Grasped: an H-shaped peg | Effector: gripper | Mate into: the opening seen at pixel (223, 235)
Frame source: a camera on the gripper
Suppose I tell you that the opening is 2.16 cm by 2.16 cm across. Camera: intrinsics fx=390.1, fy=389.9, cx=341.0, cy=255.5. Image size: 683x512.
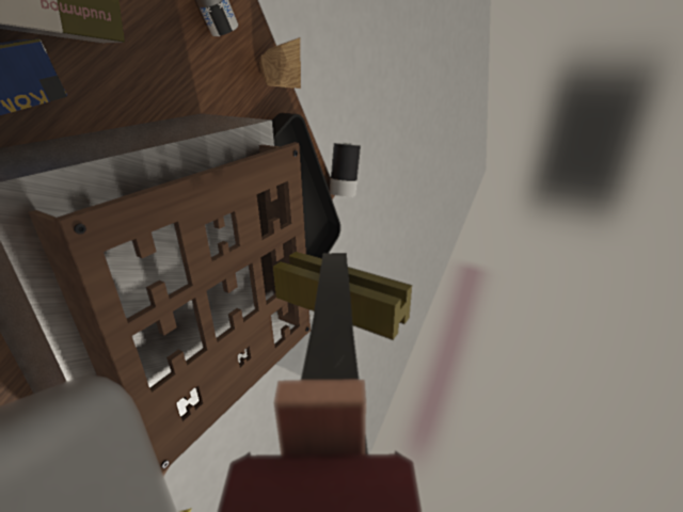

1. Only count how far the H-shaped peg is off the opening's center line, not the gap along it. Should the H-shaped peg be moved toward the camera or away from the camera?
toward the camera
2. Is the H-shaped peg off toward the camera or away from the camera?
away from the camera
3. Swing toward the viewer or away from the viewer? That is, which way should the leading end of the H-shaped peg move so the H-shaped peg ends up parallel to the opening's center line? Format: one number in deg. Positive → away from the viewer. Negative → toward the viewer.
0
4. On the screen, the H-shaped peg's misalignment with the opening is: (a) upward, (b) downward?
(b) downward
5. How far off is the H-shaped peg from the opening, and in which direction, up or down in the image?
9.9 mm down
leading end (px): [286, 274]
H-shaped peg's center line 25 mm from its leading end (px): [325, 287]
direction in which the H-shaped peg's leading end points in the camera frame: [-0.85, -0.24, 0.46]
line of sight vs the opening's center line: 46°
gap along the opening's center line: 39.0 mm
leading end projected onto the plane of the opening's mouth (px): [232, 257]
